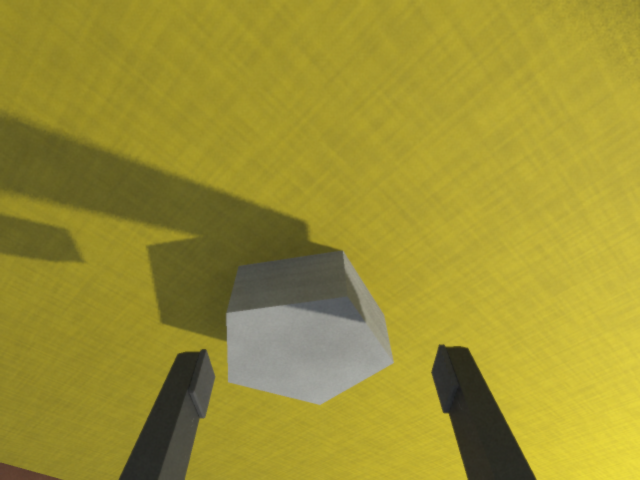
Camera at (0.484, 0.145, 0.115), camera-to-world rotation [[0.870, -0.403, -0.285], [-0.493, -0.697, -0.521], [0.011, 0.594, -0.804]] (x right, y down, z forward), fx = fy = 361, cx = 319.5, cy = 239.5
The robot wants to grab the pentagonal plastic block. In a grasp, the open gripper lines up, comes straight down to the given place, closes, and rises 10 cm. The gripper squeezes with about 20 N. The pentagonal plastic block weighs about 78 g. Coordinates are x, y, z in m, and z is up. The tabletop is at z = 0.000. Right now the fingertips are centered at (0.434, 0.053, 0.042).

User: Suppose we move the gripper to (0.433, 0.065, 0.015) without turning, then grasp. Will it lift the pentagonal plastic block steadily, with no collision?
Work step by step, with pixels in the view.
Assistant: Open fingertips: (205, 285) and (403, 281)
Their height above the table: 0.015 m
Way in: clear.
The fingers overlap it by 0.011 m from their tips.
Width at the pads: 0.047 m
Once gripped, the pads press on it about 20° from head-on.
Weight: about 78 g
Center of mass: (304, 330), 0.028 m horizontally from the middle of where it's gripped
The pads can hold that.
Answer: Yes.
